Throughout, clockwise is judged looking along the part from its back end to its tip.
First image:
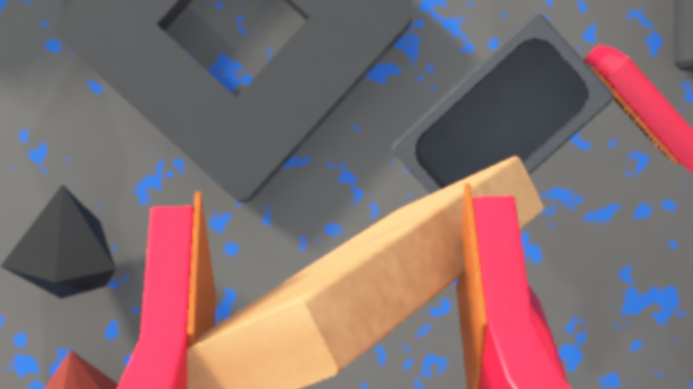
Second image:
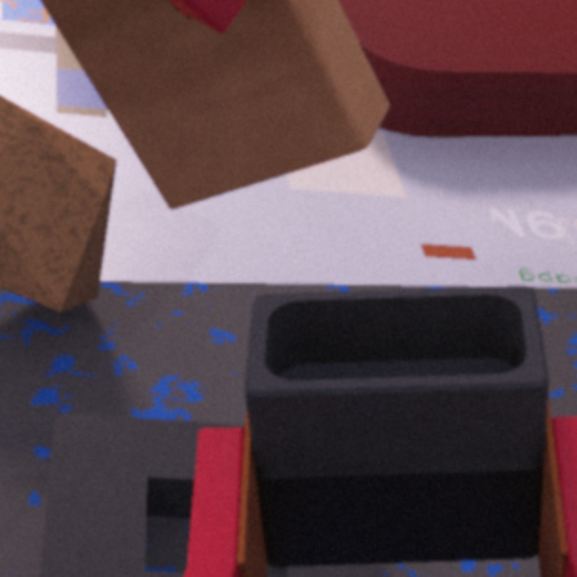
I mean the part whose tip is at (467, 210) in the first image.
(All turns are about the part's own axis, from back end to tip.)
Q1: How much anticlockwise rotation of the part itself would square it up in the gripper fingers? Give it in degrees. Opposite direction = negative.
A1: -29
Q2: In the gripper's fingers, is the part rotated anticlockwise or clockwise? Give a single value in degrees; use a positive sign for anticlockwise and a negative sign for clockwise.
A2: 29
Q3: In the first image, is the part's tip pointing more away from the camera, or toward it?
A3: away
